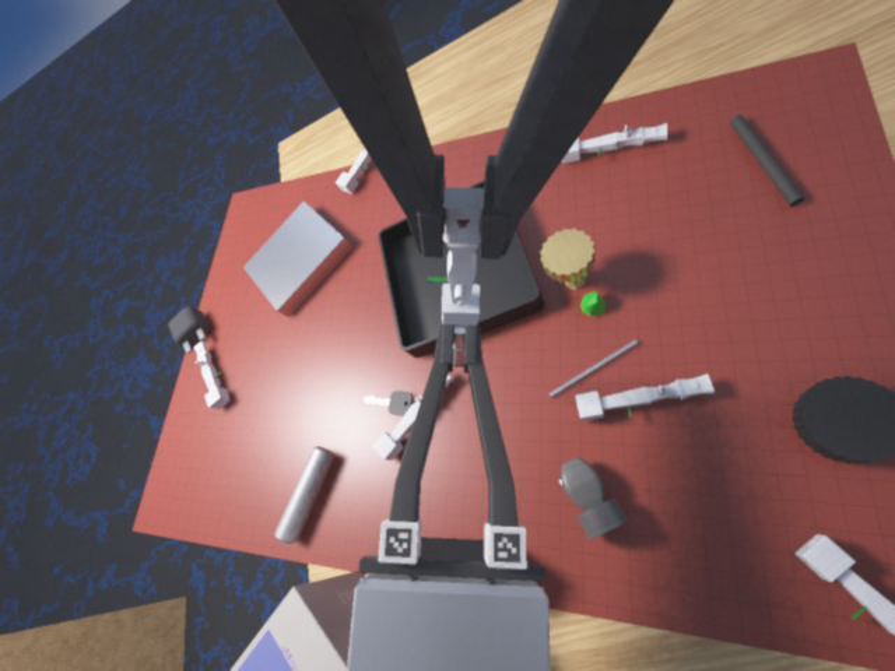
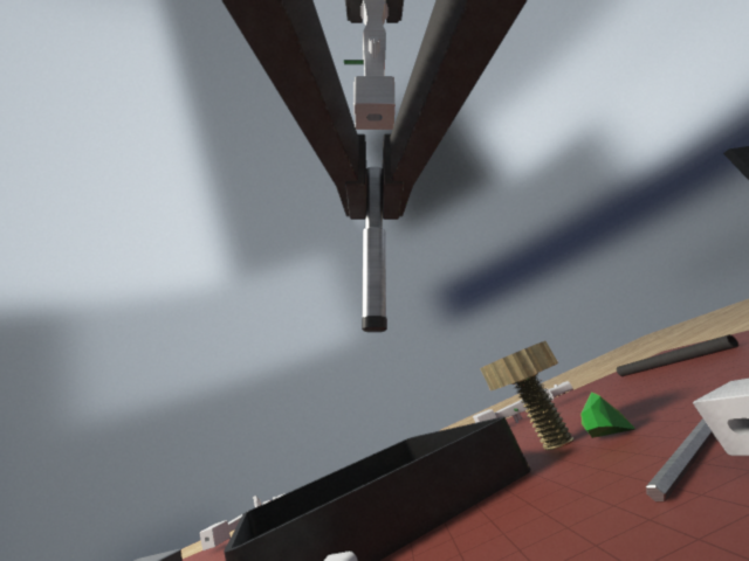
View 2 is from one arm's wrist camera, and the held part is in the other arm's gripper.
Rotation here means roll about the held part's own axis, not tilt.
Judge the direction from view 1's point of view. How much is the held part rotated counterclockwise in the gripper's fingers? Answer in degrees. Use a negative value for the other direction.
0.0
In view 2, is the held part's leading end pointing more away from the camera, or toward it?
Toward
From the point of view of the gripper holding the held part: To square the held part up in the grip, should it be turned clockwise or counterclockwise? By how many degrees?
0.0°
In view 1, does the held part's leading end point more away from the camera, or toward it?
Away
